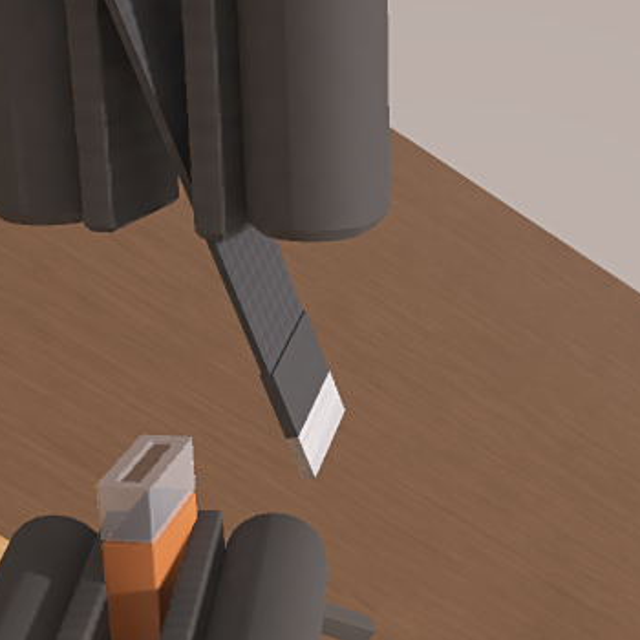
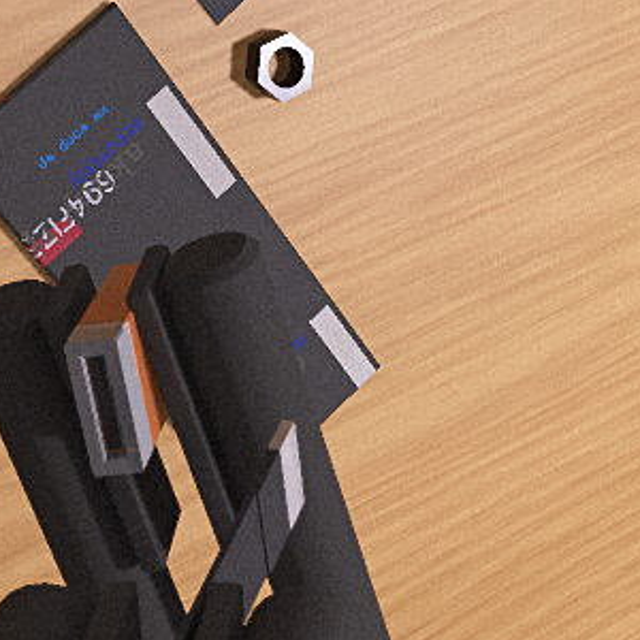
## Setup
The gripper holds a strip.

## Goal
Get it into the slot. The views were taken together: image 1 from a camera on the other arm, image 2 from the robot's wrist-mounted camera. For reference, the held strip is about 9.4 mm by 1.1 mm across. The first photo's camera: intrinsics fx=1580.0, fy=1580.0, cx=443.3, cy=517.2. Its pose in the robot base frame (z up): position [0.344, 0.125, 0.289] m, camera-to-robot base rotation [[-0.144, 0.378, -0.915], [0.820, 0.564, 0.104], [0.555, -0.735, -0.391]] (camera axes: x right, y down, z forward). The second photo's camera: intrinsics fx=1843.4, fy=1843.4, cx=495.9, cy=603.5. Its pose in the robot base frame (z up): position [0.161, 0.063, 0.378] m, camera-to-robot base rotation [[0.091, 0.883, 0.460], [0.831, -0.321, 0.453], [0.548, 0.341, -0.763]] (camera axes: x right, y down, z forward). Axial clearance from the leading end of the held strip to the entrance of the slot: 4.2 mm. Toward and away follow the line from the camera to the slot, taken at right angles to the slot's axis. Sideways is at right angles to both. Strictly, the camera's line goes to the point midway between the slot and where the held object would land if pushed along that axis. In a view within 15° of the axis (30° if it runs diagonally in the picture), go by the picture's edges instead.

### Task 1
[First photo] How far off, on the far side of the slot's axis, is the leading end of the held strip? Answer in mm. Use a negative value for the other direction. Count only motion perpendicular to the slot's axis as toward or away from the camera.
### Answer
-9.5

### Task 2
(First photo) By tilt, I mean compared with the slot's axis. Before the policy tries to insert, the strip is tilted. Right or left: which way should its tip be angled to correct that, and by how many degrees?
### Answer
Left, 18 degrees

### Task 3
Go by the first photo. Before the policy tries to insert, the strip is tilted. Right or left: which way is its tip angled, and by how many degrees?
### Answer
Right, 18 degrees

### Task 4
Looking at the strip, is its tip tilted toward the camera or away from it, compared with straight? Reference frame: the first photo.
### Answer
away

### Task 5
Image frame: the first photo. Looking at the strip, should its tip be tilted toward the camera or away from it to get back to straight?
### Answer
toward

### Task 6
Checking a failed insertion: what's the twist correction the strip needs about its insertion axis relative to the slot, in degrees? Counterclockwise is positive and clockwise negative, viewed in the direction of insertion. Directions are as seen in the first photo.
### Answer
7°
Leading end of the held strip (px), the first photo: [324, 443]
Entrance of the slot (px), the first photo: [145, 460]
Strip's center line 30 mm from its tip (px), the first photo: [189, 109]
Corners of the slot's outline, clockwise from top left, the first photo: [153, 440], [171, 441], [138, 481], [119, 480]
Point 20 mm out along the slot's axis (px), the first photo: [129, 234]
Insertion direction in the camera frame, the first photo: [0.00, 0.92, 0.38]
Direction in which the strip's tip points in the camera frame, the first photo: [0.28, 0.77, 0.57]
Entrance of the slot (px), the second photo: [104, 409]
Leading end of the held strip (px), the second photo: [293, 461]
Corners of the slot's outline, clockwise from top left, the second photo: [84, 358], [102, 357], [124, 458], [106, 459]
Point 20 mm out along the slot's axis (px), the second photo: [56, 500]
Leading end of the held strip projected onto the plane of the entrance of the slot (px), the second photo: [298, 443]
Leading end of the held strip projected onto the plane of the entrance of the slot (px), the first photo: [325, 491]

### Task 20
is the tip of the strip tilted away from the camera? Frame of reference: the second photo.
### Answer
no

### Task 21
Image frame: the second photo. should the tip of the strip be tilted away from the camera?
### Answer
yes
